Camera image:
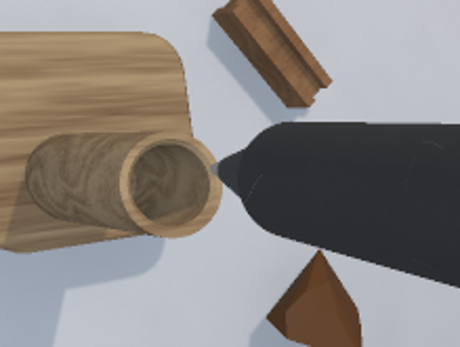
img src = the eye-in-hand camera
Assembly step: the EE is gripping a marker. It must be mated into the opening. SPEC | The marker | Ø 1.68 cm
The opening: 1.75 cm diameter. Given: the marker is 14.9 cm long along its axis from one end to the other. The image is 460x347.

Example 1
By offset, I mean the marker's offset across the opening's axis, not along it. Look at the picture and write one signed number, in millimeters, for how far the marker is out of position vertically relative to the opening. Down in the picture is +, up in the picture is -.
-3.7 mm
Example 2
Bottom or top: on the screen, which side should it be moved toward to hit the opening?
bottom
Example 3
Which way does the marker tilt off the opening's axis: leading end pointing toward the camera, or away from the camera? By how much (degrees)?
9° away
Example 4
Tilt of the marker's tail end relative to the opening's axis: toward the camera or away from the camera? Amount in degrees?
9° toward
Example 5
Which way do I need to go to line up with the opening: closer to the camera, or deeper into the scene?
Deeper into the scene.
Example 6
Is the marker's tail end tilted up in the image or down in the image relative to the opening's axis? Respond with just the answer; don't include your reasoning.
Down
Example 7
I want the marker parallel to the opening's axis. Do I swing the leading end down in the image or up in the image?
Down
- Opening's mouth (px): (173, 185)
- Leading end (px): (214, 168)
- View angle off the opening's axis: 25°
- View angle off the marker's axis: 18°
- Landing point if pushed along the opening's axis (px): (131, 165)
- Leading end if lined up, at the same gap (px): (259, 191)
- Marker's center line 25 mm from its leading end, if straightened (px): (292, 172)
